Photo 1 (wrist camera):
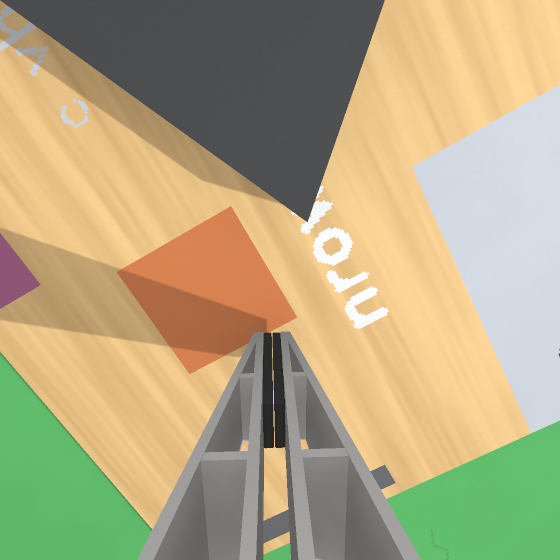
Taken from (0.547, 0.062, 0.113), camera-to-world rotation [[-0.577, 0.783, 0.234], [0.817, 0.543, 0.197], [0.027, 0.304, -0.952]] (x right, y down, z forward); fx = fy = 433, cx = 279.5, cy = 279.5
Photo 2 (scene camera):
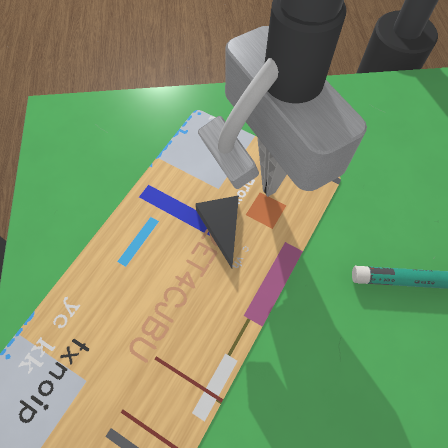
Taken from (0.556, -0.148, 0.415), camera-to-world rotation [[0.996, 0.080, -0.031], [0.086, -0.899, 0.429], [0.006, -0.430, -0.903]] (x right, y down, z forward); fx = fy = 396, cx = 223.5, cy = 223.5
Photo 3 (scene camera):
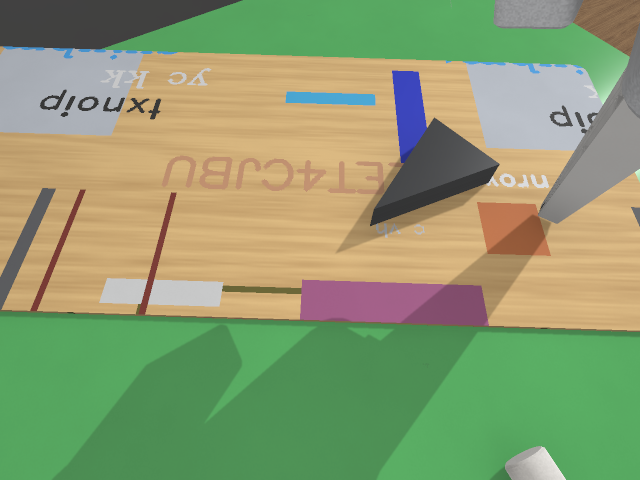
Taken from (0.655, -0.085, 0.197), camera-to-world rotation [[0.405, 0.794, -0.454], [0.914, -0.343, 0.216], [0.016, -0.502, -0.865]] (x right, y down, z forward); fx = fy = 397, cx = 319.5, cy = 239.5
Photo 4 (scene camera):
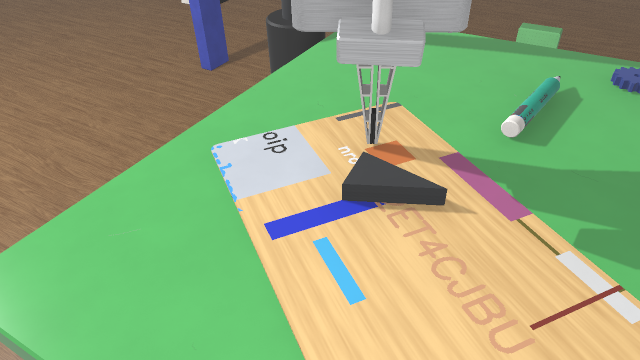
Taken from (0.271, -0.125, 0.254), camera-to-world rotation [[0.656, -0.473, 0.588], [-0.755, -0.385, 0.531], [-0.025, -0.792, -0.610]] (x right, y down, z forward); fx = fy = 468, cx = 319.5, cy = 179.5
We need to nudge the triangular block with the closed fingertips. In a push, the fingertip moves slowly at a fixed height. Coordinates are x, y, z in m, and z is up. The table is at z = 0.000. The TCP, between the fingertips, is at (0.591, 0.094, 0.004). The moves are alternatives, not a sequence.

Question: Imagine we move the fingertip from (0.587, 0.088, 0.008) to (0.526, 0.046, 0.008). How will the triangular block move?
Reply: It slides, and turns counterclockwise by about 50° (seen from above).

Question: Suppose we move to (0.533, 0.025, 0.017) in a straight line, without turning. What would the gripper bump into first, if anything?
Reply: The triangular block

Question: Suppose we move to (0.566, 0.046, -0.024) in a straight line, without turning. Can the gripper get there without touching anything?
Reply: No

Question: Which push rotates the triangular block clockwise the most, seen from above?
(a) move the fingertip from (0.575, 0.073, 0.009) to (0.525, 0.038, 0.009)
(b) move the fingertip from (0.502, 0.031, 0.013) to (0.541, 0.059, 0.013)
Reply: (b)

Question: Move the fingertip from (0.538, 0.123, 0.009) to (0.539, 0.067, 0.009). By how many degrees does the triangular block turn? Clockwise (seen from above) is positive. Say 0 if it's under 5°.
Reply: 0

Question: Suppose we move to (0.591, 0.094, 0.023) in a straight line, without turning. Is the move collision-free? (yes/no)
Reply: yes
